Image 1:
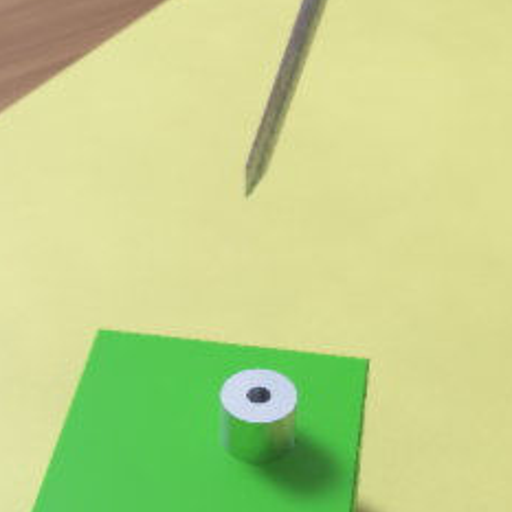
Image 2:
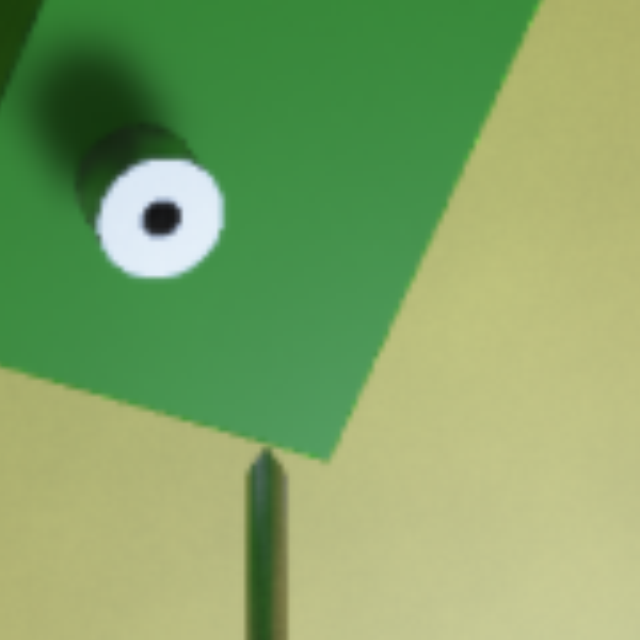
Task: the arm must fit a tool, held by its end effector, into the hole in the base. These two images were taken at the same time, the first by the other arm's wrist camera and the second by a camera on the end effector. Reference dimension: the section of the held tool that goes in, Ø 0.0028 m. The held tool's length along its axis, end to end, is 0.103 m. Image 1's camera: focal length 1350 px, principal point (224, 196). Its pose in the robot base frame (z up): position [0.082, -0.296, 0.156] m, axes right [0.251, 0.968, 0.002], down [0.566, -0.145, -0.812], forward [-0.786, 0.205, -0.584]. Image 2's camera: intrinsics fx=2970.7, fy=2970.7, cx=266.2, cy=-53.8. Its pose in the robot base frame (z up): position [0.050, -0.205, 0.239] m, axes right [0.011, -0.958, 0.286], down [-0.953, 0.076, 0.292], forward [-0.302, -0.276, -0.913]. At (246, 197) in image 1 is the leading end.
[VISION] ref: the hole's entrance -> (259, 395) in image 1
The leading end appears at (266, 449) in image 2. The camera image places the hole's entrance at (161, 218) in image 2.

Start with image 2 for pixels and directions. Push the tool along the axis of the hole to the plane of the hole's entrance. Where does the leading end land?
(165, 292)
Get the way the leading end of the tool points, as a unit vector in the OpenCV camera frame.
[0.00, -0.30, 0.95]
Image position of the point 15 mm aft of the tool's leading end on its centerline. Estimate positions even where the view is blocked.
(266, 557)
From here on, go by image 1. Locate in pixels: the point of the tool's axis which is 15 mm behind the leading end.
(282, 92)
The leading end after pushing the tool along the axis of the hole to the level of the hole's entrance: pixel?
(243, 364)
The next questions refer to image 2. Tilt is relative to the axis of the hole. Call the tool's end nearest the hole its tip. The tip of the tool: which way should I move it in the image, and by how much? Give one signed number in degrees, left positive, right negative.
17°
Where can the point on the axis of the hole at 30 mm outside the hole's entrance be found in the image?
(272, 383)
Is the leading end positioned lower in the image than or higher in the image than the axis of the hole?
Lower
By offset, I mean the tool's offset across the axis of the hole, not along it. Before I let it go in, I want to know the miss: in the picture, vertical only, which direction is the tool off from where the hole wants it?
Down
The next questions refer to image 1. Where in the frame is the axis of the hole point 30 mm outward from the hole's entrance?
(263, 210)
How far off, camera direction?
5.9 mm too far from the camera.
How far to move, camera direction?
5.9 mm toward the camera.
